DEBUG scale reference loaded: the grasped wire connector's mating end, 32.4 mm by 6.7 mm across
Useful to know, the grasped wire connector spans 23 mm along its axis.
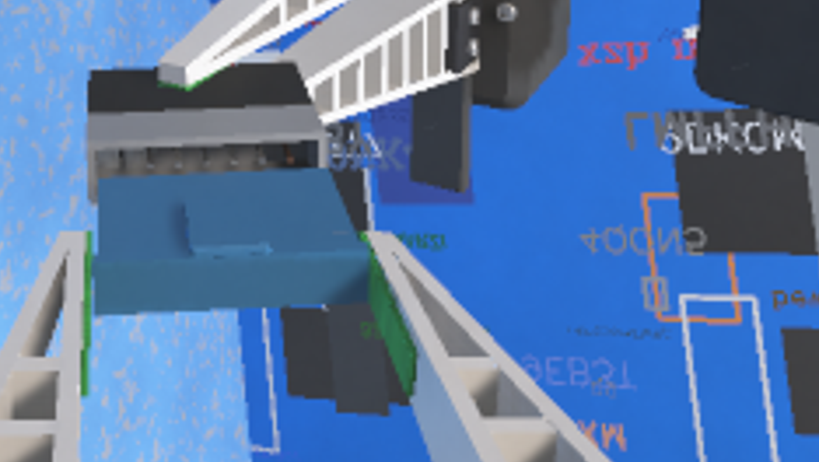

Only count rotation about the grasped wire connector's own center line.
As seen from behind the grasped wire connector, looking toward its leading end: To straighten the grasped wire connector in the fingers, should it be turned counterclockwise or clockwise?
Clockwise
